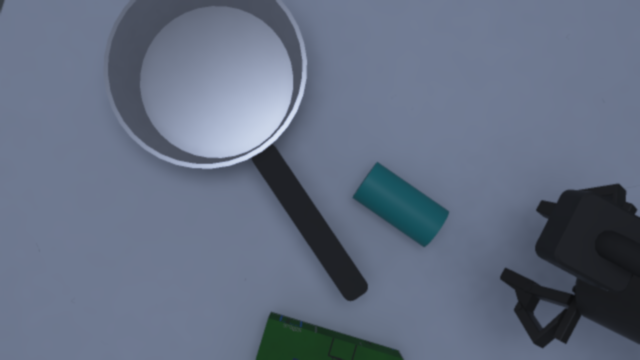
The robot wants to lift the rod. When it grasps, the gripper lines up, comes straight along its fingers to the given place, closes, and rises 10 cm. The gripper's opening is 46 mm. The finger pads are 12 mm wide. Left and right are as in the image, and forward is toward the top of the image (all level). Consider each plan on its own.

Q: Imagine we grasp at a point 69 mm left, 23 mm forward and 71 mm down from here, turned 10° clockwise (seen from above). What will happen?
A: It slips out of the fingers as they lift.

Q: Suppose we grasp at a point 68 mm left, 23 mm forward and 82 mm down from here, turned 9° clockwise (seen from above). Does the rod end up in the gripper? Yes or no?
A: Yes

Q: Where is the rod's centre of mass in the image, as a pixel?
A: [400, 204]

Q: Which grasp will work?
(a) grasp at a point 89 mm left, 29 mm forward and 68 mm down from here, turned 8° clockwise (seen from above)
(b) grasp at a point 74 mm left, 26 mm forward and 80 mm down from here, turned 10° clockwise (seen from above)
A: (b)

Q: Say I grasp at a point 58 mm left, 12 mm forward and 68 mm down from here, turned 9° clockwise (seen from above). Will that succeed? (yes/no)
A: no

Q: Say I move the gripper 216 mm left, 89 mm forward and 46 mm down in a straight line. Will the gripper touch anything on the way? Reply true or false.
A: true

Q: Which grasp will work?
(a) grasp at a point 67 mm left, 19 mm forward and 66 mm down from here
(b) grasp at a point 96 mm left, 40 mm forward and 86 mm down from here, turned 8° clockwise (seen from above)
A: (b)

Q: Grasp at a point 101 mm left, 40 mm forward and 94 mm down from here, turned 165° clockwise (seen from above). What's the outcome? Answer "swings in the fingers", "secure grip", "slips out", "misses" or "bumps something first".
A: bumps something first
